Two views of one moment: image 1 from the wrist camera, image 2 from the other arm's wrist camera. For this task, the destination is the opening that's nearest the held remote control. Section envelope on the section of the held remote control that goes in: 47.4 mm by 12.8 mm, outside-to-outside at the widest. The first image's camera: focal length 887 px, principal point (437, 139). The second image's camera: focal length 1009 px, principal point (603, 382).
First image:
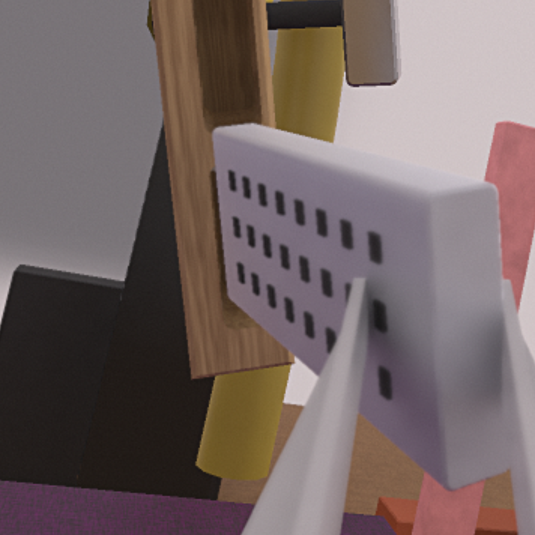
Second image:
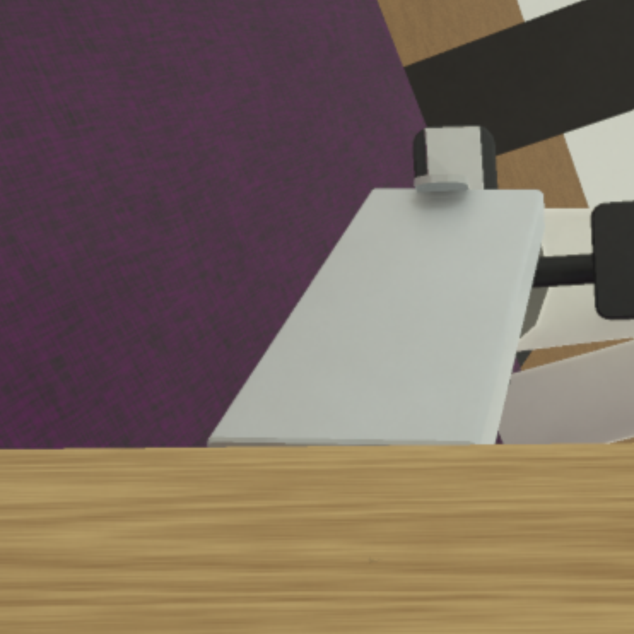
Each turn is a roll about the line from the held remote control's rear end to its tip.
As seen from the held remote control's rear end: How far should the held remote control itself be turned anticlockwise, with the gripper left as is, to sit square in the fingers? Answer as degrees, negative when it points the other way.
-5
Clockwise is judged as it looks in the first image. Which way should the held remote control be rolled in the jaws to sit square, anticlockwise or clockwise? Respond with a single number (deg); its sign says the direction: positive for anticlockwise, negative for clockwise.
-5
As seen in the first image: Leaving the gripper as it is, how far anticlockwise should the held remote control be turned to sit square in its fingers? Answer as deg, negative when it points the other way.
-5
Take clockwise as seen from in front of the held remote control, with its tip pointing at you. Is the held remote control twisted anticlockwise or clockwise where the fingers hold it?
Clockwise
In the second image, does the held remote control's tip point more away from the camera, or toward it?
Toward
